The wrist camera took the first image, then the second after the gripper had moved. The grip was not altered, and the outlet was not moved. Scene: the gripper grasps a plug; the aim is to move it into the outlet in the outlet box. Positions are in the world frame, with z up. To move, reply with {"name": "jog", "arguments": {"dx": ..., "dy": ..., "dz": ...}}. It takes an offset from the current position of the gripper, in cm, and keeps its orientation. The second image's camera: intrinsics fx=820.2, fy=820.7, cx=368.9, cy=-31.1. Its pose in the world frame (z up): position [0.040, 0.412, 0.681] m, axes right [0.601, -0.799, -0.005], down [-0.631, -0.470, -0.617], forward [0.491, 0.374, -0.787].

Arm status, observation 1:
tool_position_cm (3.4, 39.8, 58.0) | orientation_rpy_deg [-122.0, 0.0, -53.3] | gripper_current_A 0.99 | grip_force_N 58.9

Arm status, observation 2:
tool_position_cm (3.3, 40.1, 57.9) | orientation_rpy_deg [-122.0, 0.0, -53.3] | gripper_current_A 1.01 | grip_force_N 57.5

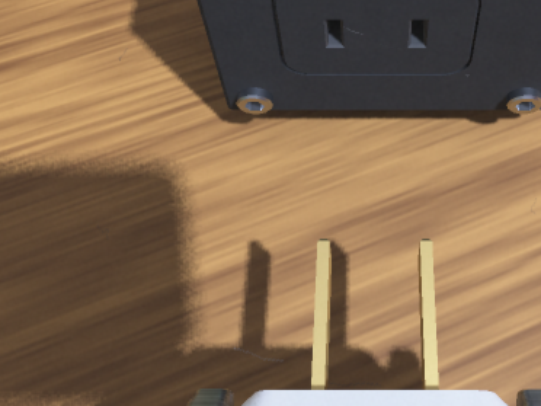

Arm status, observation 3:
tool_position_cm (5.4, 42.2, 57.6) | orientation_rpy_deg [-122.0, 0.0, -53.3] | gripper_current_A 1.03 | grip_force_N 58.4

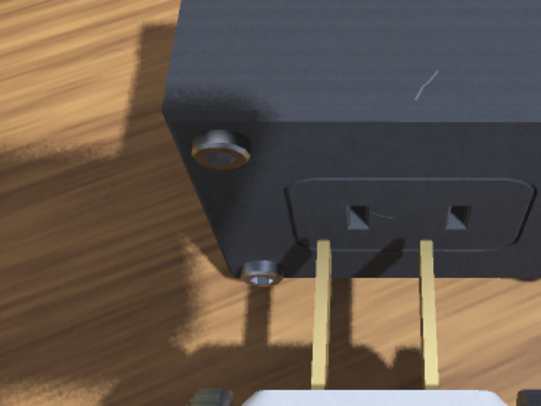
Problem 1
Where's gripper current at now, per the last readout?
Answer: 1.03 A
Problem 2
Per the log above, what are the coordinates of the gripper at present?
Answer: (5.4, 42.2, 57.6)
